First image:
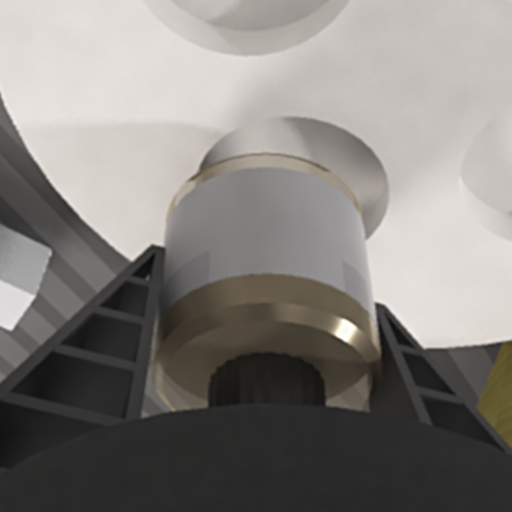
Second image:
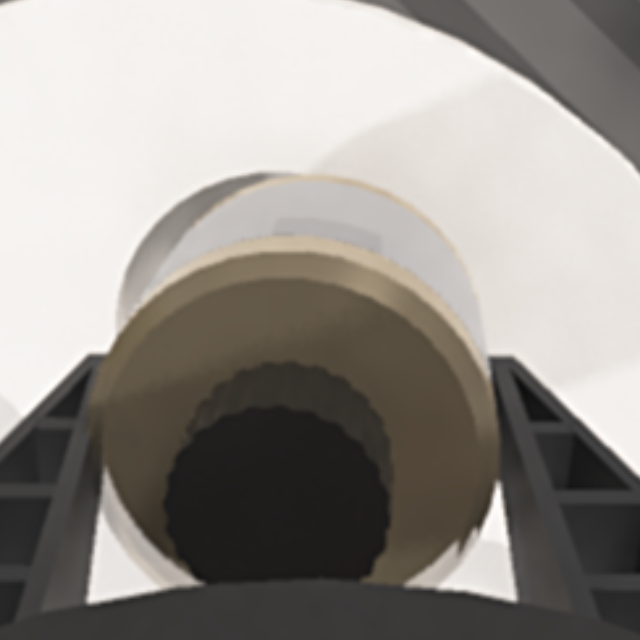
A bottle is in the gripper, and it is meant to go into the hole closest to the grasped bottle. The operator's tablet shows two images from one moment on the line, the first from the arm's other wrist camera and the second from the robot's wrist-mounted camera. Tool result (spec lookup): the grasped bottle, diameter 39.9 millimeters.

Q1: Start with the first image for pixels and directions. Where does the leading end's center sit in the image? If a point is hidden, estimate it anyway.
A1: (263, 222)

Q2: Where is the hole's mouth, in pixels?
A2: (290, 196)

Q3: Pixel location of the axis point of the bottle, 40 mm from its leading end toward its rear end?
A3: (266, 384)

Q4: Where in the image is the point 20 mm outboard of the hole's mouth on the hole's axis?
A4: (286, 264)

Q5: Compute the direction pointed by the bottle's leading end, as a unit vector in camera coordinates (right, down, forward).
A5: [0.03, -0.72, 0.69]

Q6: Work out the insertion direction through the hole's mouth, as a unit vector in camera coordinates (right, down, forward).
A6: [0.11, -0.70, 0.71]

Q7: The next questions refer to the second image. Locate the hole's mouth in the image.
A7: (275, 329)

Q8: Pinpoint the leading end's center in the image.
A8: (315, 333)

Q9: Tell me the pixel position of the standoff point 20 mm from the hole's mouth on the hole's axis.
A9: (274, 383)

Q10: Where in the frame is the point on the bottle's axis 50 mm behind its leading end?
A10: (278, 501)

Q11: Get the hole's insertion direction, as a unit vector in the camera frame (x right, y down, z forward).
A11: [0.05, -0.30, 0.95]

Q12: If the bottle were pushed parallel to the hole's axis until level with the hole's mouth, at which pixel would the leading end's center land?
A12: (313, 314)

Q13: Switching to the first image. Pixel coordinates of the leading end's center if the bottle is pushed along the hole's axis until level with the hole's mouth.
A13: (265, 197)

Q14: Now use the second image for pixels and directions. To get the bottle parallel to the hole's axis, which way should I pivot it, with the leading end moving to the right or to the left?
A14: Left

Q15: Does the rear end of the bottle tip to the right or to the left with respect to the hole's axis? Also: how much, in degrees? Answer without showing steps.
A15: Left, 5 degrees

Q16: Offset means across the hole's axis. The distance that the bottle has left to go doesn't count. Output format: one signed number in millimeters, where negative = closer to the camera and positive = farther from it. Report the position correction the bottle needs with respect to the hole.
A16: 1.9

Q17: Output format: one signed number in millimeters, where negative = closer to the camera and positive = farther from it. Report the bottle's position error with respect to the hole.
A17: -1.9

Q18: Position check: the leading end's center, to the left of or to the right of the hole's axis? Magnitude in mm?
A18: Right, 4.9 mm

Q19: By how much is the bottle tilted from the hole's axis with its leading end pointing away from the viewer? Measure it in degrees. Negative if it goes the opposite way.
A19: 1

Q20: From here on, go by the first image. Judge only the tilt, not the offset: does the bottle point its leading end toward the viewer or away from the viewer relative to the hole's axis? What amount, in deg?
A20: Toward, 2 degrees

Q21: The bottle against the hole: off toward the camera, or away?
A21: away

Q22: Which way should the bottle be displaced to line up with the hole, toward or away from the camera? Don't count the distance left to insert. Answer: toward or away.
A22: toward
